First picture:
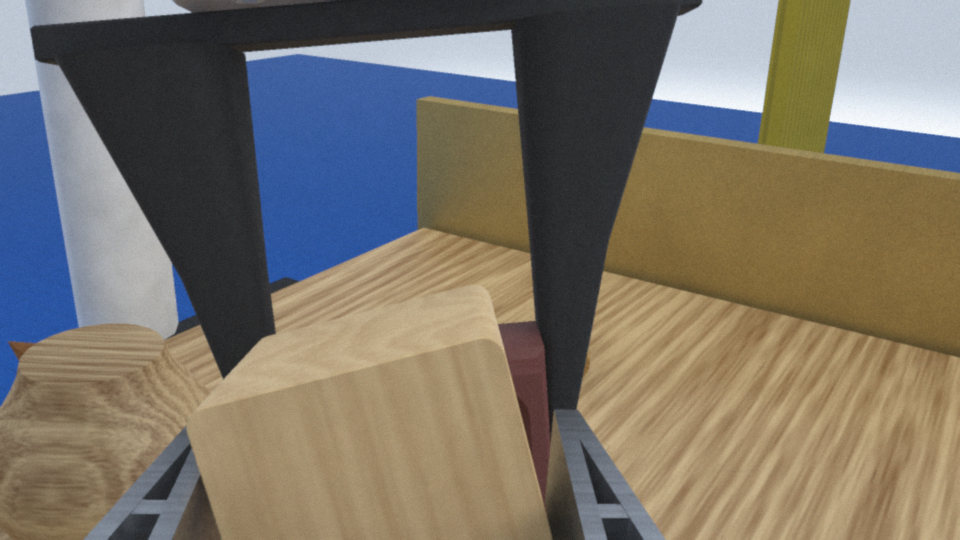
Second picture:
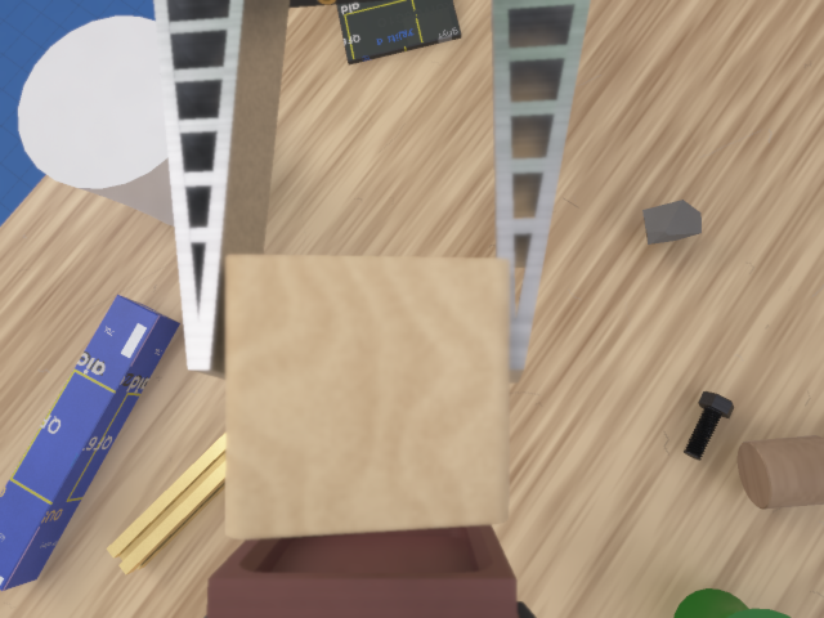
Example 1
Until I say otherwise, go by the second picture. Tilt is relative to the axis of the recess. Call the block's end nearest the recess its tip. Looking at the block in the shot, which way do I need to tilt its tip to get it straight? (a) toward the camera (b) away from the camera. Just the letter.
a
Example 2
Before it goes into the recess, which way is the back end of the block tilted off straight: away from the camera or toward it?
The back end is tilted 6° toward the camera.
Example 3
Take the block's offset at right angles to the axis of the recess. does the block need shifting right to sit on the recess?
yes
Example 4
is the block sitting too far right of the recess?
no
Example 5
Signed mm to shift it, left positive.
-1.7 mm
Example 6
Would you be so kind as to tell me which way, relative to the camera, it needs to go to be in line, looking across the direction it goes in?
Away from the camera
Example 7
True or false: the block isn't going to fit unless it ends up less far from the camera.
False
